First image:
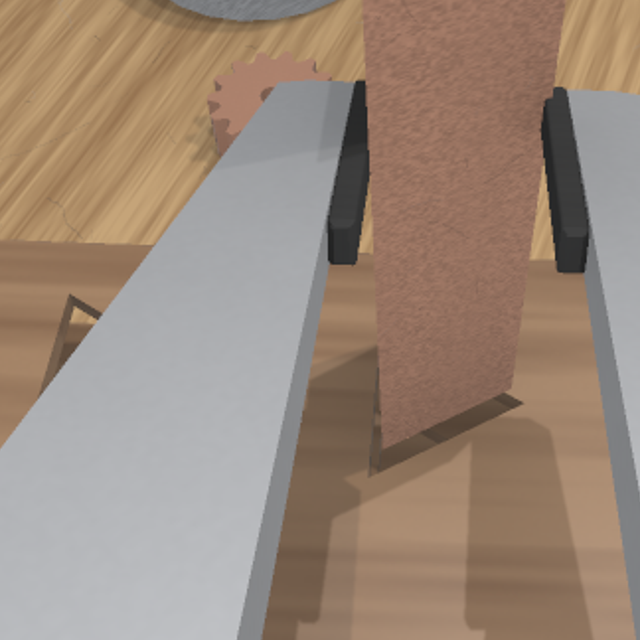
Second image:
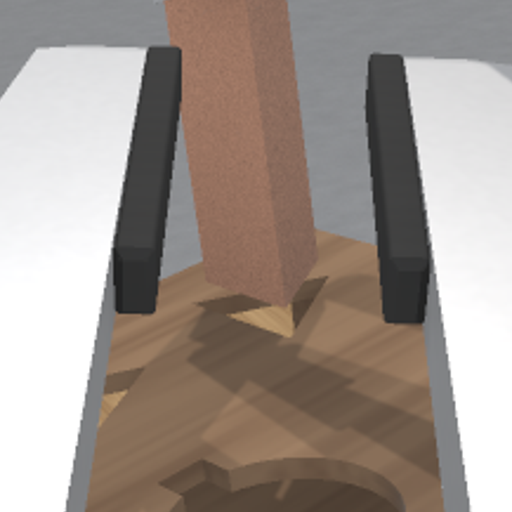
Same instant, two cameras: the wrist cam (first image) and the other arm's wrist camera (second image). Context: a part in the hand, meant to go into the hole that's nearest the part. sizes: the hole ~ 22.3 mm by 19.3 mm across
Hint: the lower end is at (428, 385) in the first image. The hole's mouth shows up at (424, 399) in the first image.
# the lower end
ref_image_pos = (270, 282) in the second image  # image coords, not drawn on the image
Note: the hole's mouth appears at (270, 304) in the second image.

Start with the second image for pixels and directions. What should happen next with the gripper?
It's lined up and straight, so guide it straight in.
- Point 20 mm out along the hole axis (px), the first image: (426, 312)
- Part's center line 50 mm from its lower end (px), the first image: (435, 105)
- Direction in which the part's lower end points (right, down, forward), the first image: [-0.02, 0.63, 0.78]
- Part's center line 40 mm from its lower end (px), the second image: (236, 28)
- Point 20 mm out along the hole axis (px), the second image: (254, 183)
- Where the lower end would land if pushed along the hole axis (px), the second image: (272, 303)
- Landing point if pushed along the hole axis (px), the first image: (428, 399)
